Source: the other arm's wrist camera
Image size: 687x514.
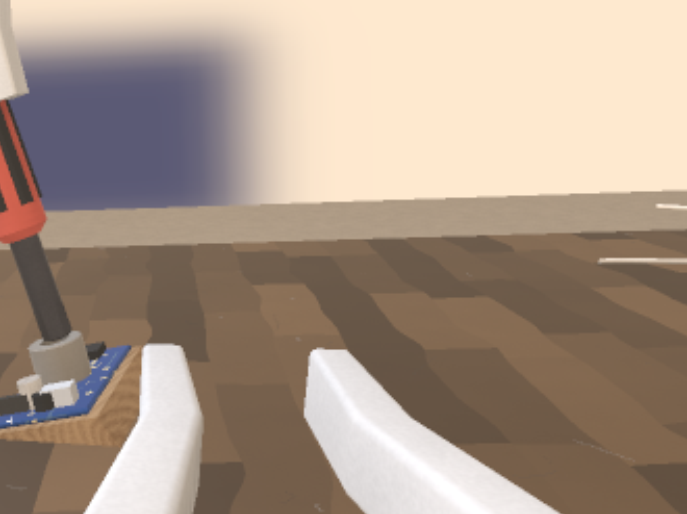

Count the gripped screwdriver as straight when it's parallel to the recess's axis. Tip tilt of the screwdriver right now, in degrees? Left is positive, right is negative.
-4.3°
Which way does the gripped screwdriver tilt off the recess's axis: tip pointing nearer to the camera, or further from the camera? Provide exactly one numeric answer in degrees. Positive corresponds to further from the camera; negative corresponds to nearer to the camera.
-1.4
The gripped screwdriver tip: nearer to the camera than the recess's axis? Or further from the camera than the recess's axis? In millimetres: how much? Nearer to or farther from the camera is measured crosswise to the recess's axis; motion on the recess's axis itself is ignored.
Hard to tell from this view: probably between 7.0 mm nearer and 6.0 mm further. A closer look or another angle would help.
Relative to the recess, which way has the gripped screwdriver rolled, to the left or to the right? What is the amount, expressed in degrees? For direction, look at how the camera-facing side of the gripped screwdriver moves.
Can't tell exactly from this view: somewhere between 38.0° left and 6.0° left. I'd look again from closer, or from another side.
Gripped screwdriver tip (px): [58, 337]
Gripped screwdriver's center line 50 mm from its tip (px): [5, 188]
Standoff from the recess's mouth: 0.5 mm
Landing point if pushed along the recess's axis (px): [58, 338]
